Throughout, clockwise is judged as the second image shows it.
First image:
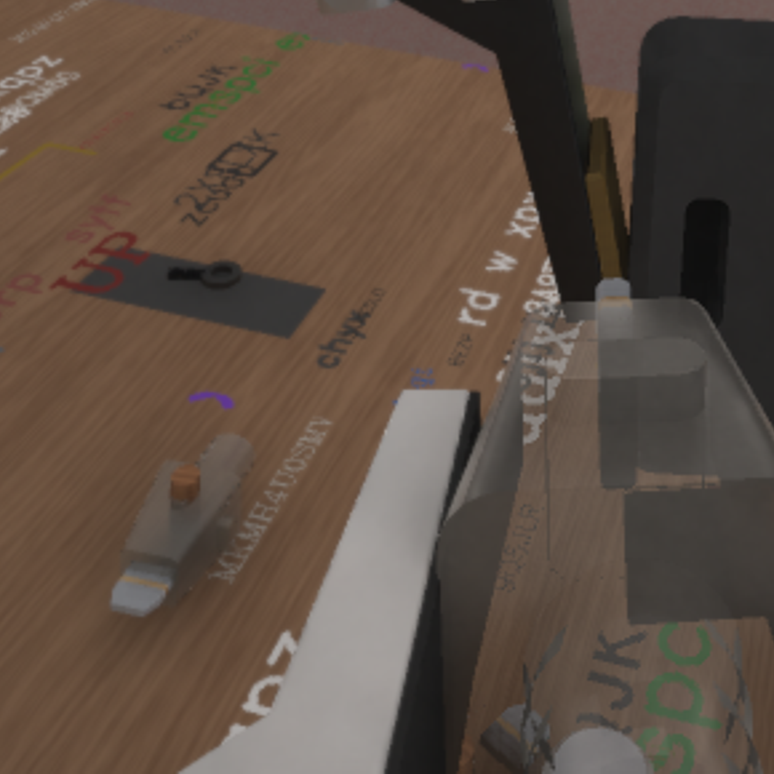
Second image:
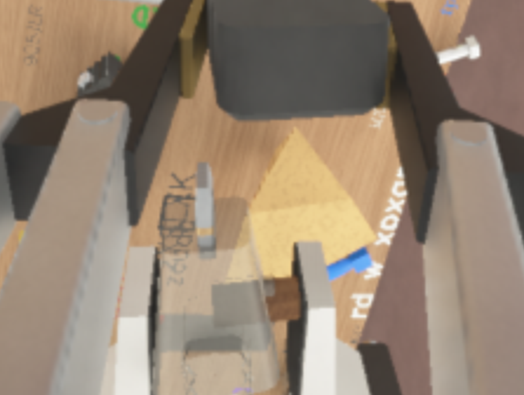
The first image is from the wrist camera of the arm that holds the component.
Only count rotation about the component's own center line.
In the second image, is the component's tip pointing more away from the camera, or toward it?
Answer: Toward
